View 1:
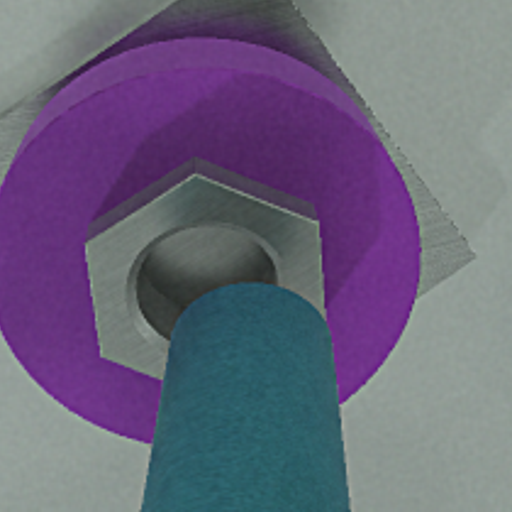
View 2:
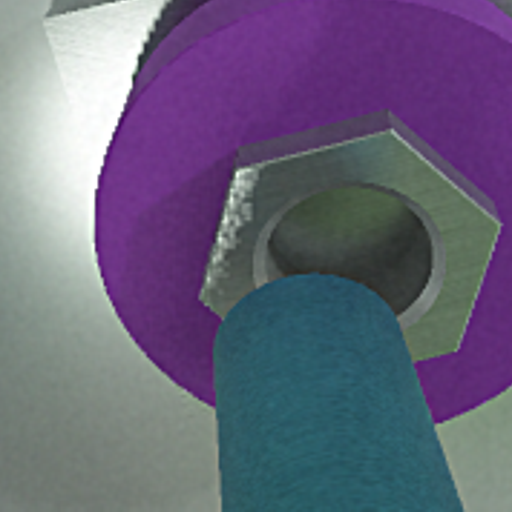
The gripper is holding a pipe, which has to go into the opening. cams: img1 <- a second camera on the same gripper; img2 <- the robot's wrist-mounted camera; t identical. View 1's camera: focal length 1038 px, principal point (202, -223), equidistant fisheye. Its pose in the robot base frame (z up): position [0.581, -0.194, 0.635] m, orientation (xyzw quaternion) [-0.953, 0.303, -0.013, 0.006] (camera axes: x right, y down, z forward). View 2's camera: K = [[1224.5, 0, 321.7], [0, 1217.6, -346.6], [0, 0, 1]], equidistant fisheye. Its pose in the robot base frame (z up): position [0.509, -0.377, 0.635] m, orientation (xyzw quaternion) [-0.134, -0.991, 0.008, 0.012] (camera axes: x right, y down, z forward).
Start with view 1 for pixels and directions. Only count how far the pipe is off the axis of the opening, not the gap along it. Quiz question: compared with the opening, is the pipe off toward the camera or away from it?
Toward it
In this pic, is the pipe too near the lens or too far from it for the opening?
Too near
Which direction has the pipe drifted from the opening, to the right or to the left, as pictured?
It has drifted to the right.
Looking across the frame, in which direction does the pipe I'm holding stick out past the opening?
To the right.
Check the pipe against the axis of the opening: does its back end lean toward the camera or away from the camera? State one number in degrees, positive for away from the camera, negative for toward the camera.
+1
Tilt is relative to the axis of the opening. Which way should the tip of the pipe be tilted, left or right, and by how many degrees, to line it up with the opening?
Left, 5 degrees
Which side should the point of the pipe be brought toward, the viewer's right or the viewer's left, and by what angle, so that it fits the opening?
The viewer's left, 5°
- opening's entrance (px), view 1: (207, 294)
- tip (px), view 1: (250, 351)
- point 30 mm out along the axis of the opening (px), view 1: (212, 370)
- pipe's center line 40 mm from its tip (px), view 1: (246, 492)
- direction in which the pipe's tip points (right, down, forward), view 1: [0.06, -0.01, 1.00]
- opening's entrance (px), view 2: (349, 266)
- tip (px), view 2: (308, 353)
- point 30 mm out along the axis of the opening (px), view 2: (358, 355)
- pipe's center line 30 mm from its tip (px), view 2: (331, 467)
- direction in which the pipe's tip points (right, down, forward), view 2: [-0.10, 0.02, 0.99]
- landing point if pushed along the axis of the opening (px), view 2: (306, 269)
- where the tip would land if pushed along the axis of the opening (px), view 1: (241, 281)
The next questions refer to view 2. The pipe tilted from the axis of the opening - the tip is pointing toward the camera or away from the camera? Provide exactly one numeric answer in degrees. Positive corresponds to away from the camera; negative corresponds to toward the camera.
0
